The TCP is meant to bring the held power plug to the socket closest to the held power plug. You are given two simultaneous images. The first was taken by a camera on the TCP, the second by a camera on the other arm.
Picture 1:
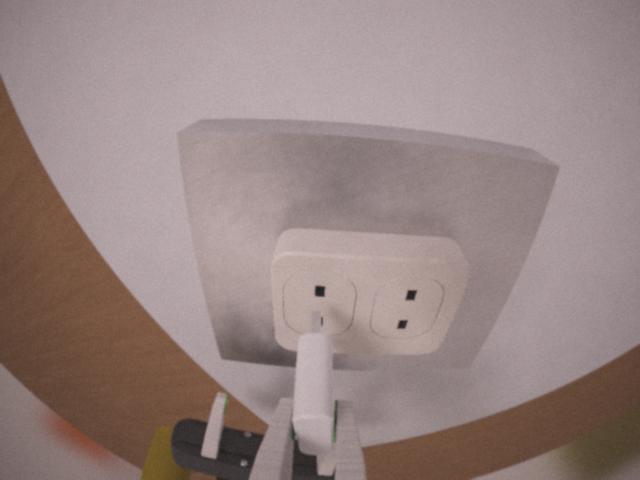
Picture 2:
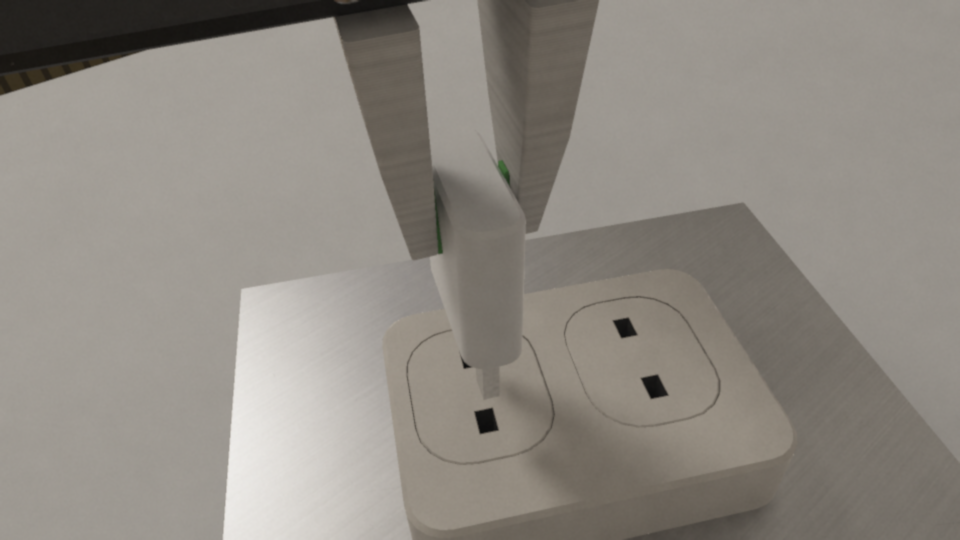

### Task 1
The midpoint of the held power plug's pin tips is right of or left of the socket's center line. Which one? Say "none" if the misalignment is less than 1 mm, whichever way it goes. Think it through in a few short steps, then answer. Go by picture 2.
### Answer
Leading end at [475, 356], socket at [477, 387]
Gap along the axis ≈ 14.9 mm
Pushed straight in, it lands at [478, 392]
Its miss has a component of 0.5 px right
Scale that way ≈ 3.7 px/mm
Offset = 0.5 / 3.7 = 0.1 mm
Final answer: none
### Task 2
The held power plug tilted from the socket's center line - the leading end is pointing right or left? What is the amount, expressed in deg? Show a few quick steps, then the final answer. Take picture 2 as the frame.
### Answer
Leading end at [475, 356]
50 mm back along its center line: [469, 196]
If it were straight, that would be at [462, 198]
The difference has a component of 6.5 px right
At about 4.85 px/mm, that's 6.5 / 4.85 = 1.3 mm
Its back end leans asin(1.3 / 50) = 1° that way, so its leading end points left
Final answer: left, 1 degree
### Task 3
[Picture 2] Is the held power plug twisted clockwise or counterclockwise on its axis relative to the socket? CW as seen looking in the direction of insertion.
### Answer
counterclockwise
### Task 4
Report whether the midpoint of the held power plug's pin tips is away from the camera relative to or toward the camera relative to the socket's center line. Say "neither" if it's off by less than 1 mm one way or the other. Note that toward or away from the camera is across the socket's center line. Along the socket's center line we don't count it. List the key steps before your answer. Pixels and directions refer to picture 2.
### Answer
Picture 2: leading end at [475, 356], socket at [477, 387]
Picture 1: leading end at [317, 330], socket at [318, 307]
Let g be the gap along the axis, d the offset away from picture 2's camera, and s the offset to the right in picture 2
s ≈ 0.1 mm
In picture 2 it looks 7.9 mm out along the axis: 0.61 g + 0.79 d = 7.9
In picture 1 it looks 11.6 mm out along the axis: 0.7 g - 0.7 d + 0.1 s = 11.6
Solving: g = 15.0 mm, d = -1.6 mm
Final answer: toward
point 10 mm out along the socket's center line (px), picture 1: [318, 321]
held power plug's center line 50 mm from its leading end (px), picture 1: [315, 425]
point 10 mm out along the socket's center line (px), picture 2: [475, 363]
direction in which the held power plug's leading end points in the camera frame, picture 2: [0.02, 0.74, 0.67]
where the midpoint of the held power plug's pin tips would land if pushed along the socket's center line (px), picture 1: [318, 309]
